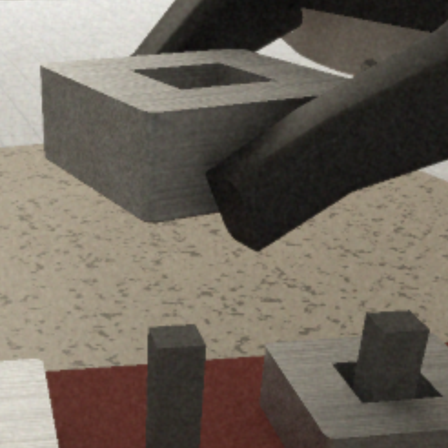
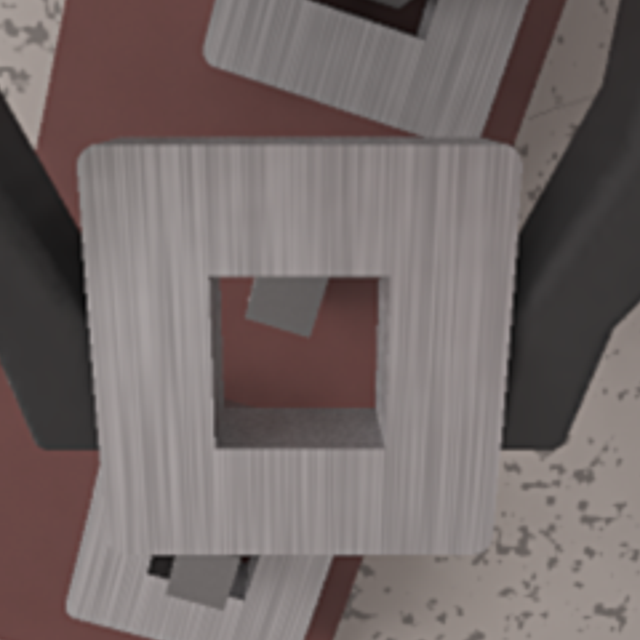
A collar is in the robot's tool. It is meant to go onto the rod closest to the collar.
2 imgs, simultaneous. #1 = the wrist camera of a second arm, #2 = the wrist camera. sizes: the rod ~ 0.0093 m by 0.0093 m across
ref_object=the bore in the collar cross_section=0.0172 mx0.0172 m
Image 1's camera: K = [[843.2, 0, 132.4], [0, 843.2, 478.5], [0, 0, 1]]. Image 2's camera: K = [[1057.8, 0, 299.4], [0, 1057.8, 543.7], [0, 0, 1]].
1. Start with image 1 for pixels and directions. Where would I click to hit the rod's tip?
[176, 335]
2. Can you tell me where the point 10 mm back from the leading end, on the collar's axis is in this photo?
[200, 108]
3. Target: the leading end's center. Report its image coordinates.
[196, 172]
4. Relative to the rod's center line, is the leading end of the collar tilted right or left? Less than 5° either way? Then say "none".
none
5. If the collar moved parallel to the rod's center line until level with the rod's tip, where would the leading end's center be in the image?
[188, 337]
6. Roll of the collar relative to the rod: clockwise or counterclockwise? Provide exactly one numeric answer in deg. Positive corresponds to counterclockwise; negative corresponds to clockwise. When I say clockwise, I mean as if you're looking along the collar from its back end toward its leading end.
+17.2
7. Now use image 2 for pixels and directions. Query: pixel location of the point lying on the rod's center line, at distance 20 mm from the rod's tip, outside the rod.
[285, 325]
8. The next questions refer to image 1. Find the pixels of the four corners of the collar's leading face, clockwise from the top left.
[41, 156], [233, 133], [368, 189], [146, 225]
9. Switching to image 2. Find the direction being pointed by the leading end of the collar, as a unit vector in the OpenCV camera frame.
[0.00, -0.40, 0.92]
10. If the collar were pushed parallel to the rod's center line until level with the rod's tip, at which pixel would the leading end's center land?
[299, 284]
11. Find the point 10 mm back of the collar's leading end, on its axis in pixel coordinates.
[299, 353]
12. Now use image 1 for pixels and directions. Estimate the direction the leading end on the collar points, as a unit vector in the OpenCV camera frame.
[-0.01, 0.82, 0.58]
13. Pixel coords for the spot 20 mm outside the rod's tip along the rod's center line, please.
[181, 232]
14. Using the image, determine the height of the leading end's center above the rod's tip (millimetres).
30.6 mm
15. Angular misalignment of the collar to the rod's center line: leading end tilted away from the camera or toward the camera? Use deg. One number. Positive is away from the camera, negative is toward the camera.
0.0
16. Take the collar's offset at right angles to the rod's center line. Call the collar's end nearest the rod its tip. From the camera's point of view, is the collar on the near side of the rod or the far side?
The near side.
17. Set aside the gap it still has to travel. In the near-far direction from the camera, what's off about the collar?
It's too near the camera.
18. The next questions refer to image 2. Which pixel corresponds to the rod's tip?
[287, 295]
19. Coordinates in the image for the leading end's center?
[299, 332]
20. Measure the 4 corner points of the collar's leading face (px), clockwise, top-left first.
[103, 137], [495, 137], [470, 502], [129, 502]
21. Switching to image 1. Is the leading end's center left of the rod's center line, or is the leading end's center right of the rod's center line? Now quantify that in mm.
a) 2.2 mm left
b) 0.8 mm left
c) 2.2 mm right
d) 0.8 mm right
c
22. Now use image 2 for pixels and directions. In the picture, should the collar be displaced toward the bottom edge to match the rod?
Yes
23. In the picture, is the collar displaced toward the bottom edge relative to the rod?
No
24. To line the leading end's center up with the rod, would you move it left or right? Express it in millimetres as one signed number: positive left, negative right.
+1.7
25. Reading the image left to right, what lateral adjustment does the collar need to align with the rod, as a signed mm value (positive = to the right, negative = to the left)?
-1.7 mm
